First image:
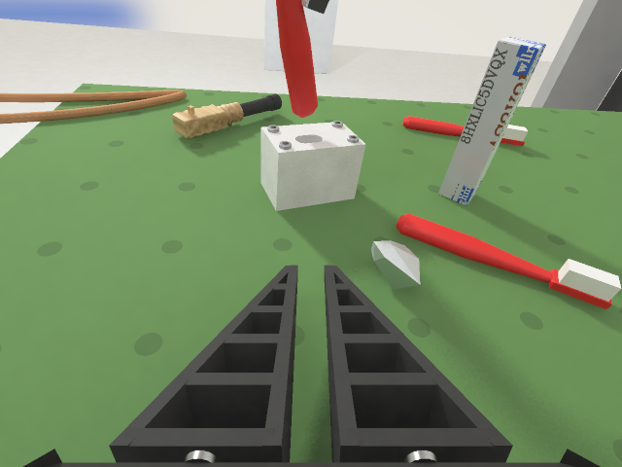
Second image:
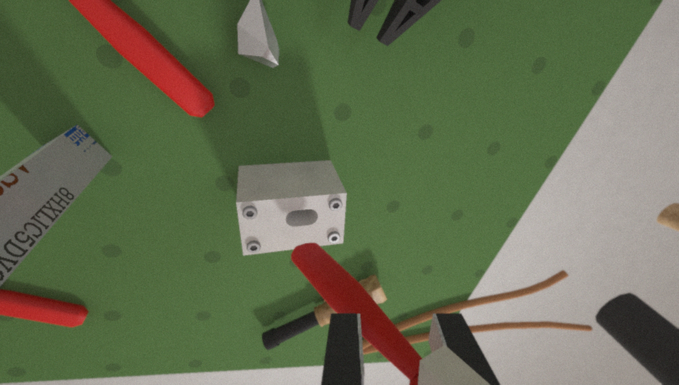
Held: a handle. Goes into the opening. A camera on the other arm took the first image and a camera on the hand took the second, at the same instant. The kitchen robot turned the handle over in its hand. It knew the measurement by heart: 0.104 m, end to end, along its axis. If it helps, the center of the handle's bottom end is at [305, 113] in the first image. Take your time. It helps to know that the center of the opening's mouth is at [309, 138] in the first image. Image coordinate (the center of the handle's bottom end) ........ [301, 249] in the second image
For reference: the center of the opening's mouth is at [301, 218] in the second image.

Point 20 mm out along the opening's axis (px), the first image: [312, 102]
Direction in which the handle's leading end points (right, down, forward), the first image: [0.12, 0.55, 0.83]
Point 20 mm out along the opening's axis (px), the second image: [308, 244]
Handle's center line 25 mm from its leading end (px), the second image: [327, 276]
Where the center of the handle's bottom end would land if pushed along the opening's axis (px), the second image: [299, 235]
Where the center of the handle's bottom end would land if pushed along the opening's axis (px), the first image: [304, 130]
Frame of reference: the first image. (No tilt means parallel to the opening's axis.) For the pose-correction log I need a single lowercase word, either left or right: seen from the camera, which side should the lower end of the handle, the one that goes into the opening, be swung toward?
left
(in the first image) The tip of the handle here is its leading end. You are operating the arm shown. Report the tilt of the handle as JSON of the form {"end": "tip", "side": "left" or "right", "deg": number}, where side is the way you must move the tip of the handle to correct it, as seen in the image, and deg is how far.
{"end": "tip", "side": "left", "deg": 11}
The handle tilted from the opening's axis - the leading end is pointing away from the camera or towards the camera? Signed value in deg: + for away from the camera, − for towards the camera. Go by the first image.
17
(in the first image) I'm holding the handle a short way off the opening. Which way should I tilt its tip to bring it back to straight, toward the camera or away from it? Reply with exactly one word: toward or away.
toward
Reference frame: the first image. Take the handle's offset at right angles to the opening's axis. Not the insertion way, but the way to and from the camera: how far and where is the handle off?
11 mm too far from the camera
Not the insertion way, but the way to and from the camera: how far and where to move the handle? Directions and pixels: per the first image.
11 mm closer to the camera
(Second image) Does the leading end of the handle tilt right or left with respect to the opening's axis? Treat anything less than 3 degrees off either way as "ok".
Left
